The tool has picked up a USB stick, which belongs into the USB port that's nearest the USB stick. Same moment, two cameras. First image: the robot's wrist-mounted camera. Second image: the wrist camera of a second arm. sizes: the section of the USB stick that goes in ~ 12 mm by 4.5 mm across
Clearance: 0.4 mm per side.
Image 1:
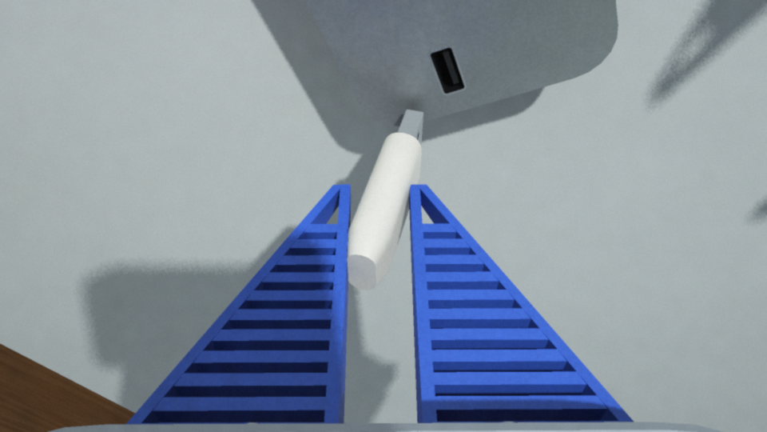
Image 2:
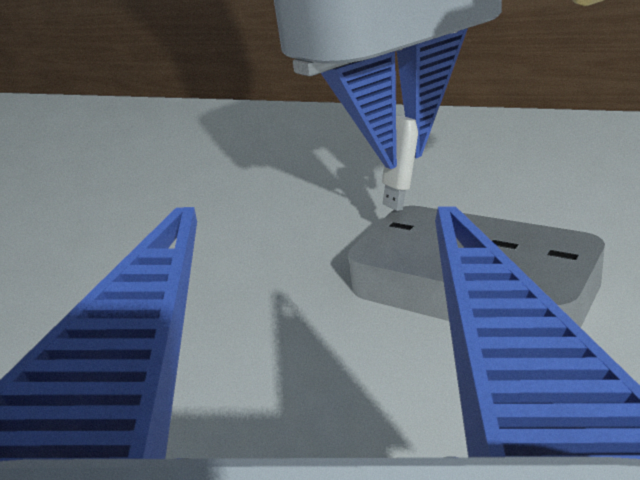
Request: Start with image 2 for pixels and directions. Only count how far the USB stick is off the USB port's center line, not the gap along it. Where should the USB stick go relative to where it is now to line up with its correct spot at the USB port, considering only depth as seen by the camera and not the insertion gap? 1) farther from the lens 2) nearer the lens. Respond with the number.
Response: 2
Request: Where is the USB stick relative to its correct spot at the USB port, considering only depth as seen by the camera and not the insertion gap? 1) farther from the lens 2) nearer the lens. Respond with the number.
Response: 1
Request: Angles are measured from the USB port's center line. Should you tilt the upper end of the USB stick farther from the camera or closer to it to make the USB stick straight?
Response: closer
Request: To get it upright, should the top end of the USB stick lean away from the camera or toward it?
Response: toward
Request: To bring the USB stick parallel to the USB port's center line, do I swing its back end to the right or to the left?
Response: Left
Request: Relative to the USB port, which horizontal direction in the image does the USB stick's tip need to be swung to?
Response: Right
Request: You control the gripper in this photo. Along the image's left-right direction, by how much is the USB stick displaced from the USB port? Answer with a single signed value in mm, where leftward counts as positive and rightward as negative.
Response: +3.9 mm
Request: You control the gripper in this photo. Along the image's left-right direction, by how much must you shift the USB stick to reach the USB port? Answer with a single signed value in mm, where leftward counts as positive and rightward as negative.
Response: -3.9 mm
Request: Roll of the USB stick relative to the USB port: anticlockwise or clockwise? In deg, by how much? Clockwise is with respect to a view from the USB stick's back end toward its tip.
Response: Clockwise, 21°
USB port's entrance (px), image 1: [447, 71]
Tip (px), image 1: [414, 128]
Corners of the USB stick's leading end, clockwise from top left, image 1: [406, 108], [423, 111], [421, 147], [404, 144]
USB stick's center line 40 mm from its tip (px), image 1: [372, 244]
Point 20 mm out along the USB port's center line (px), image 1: [454, 125]
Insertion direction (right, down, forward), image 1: [-0.01, -0.75, 0.66]
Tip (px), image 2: [392, 207]
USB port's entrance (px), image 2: [401, 226]
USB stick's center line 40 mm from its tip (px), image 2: [402, 133]
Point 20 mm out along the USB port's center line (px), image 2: [398, 191]
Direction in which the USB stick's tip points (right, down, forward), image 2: [-0.10, 0.93, 0.35]
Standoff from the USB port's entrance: 3.0 mm
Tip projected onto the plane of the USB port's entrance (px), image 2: [392, 212]
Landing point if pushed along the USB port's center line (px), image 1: [413, 120]
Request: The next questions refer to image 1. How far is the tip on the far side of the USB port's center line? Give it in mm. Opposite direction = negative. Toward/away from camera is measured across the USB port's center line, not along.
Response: +14.4
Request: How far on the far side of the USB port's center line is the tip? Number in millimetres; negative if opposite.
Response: +14.4
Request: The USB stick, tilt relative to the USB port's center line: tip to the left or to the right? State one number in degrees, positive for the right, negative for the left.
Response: +15
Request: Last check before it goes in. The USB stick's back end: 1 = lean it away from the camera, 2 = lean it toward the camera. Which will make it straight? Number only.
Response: 1
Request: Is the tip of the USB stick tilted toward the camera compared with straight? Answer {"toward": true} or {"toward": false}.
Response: {"toward": false}
